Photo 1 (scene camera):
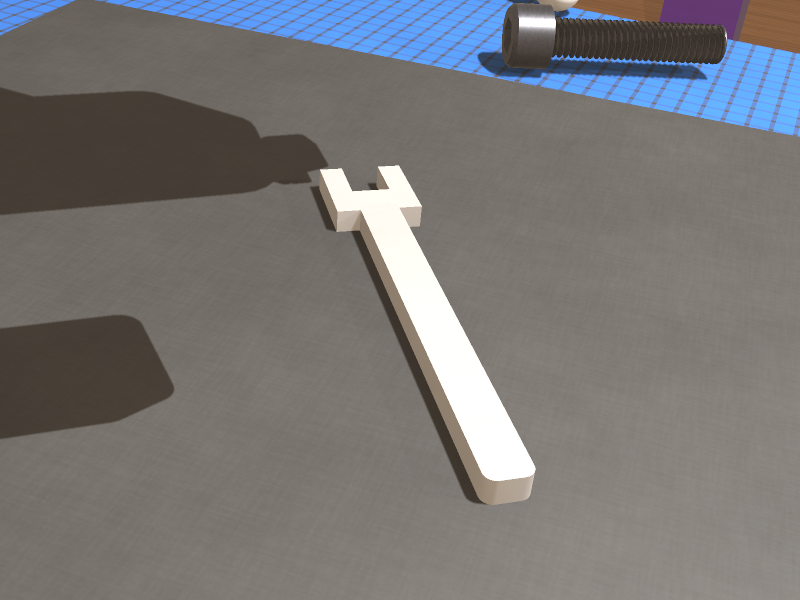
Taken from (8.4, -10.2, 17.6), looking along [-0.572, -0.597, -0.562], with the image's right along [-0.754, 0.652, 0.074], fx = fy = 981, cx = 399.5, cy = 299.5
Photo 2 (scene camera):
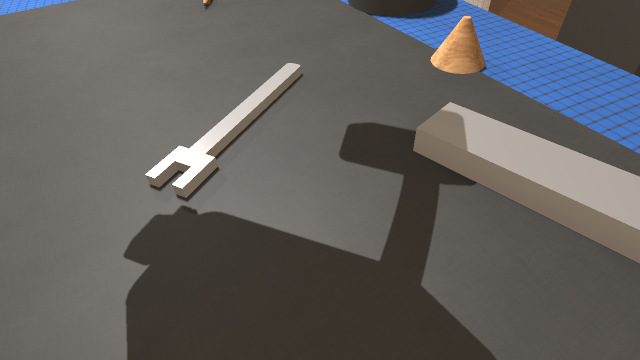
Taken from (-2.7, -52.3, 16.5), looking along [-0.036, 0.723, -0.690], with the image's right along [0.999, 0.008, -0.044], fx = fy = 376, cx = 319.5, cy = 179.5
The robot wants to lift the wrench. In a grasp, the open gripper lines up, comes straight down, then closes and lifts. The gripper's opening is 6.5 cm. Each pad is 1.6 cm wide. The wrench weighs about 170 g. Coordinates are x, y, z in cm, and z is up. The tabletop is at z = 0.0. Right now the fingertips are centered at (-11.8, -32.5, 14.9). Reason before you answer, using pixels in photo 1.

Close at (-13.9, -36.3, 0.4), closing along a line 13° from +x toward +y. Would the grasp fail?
Open fingertips: (306, 195) and (409, 140)
Their height above the table: 0.4 cm
Way in: clear.
The fingers overlap it by 0.4 cm from their tips.
They only catch its edge, so the first finger pushes it aside.
Answer: Yes.
